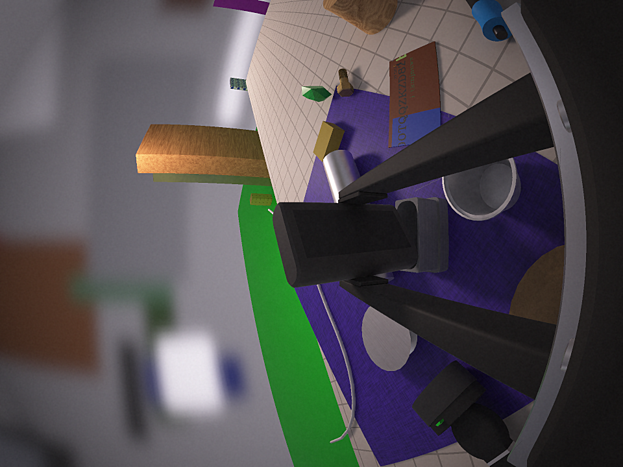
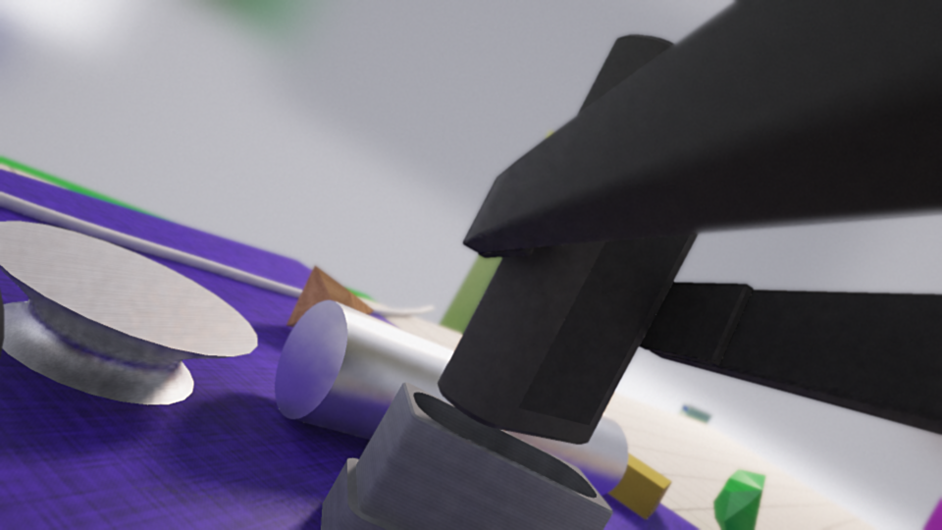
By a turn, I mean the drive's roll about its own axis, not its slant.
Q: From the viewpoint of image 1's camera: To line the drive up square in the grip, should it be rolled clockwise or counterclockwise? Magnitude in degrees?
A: Clockwise, 32°

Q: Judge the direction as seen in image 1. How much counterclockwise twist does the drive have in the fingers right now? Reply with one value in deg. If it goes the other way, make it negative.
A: 32

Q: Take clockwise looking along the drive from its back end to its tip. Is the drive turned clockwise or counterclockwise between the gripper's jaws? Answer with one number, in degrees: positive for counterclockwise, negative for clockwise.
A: 32

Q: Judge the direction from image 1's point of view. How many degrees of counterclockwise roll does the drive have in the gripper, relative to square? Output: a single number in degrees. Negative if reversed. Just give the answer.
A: 32
